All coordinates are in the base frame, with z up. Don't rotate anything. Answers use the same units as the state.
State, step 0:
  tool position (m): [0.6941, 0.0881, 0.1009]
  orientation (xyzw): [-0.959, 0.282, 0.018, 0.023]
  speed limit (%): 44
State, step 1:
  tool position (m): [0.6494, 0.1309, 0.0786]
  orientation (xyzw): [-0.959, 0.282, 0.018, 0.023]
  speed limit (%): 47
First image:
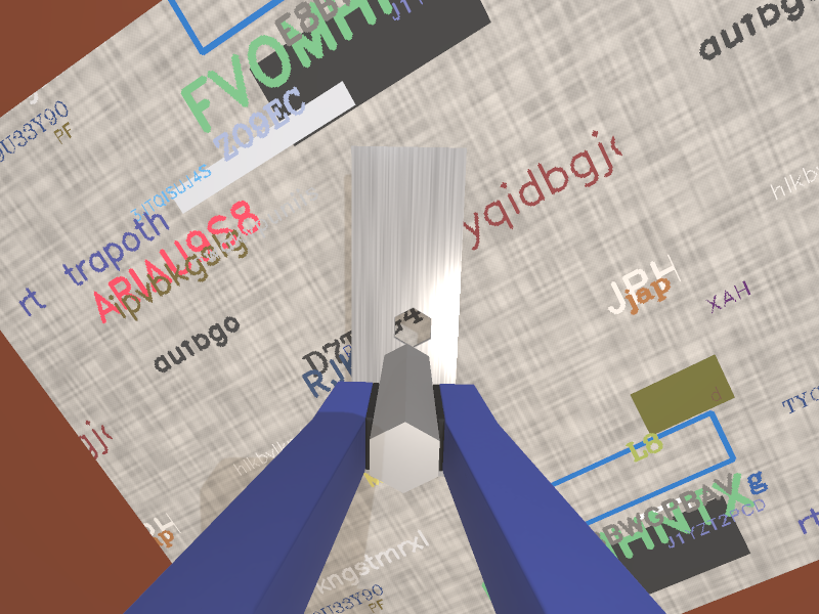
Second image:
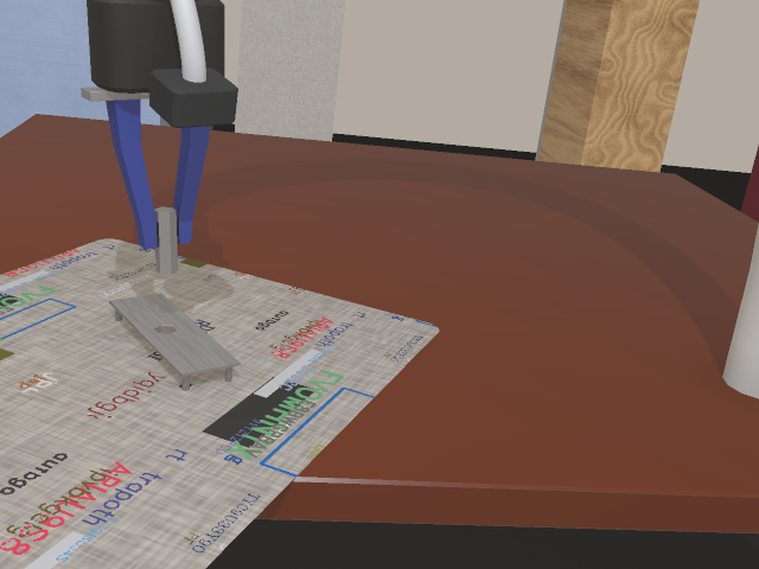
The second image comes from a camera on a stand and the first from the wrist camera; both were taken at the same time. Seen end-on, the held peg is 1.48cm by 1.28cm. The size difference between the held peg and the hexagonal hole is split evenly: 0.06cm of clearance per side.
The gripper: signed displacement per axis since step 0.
[-0.0447, 0.0428, -0.0223]
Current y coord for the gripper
0.1309
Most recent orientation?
[-0.959, 0.282, 0.018, 0.023]
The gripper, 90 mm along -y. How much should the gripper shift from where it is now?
[0.0000, -0.0900, 0.0000]
